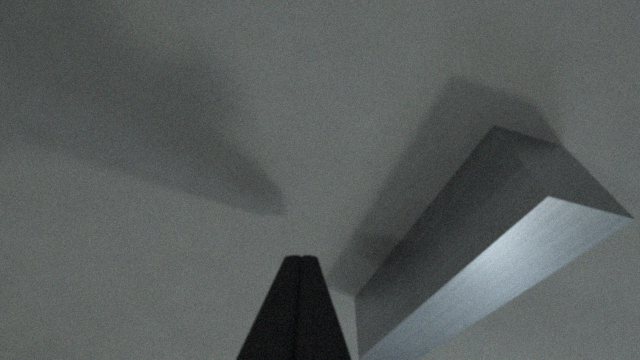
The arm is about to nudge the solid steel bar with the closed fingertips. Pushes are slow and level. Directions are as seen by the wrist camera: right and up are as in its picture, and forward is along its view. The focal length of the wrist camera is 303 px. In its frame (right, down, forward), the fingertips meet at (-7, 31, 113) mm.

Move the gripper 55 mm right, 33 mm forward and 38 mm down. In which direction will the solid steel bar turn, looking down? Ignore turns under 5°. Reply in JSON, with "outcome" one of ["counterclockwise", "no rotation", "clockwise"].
{"outcome": "counterclockwise"}

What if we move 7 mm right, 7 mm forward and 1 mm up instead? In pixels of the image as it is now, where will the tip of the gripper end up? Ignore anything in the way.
(321, 257)

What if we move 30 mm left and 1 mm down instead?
(220, 266)
